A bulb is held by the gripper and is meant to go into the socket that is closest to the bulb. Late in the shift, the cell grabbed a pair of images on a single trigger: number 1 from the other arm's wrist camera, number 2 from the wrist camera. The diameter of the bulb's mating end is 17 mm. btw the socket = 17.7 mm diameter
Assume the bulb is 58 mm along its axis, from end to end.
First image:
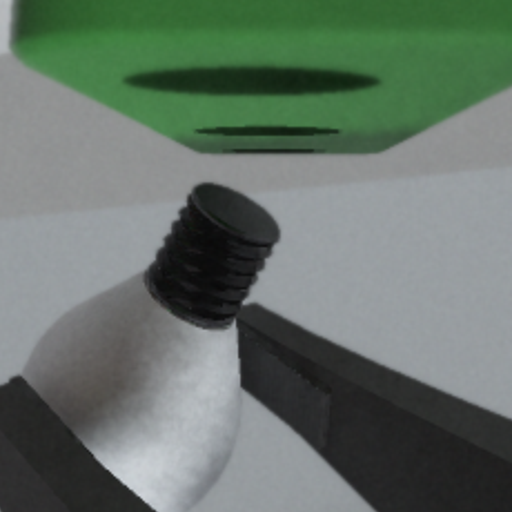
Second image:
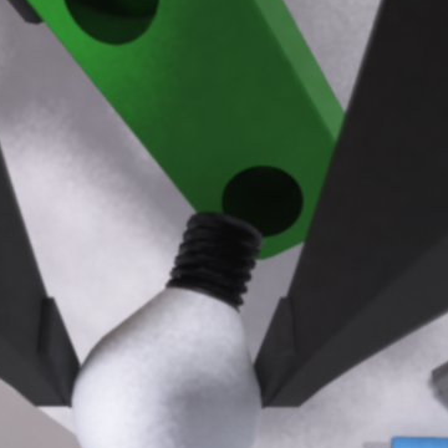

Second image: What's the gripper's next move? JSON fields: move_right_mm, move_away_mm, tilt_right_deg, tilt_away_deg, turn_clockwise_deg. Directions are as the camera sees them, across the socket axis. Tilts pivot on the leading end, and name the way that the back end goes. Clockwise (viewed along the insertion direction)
{"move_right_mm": 6.5, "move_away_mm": -1.4, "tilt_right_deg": 9, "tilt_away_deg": -33, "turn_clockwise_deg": 0}
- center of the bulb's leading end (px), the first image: (238, 209)
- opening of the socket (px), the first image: (274, 151)
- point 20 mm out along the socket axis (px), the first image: (273, 275)
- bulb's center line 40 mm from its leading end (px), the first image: (126, 411)
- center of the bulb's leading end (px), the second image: (226, 229)
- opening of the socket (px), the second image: (261, 203)
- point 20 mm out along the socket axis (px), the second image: (254, 259)
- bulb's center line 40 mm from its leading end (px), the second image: (164, 410)
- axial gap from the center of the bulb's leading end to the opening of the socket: 9.5 mm
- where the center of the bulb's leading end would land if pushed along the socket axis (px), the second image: (231, 205)
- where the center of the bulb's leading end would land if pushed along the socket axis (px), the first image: (238, 150)

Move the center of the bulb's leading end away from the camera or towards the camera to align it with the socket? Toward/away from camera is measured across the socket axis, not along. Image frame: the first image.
away

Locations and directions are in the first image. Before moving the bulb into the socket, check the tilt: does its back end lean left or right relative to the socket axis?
left
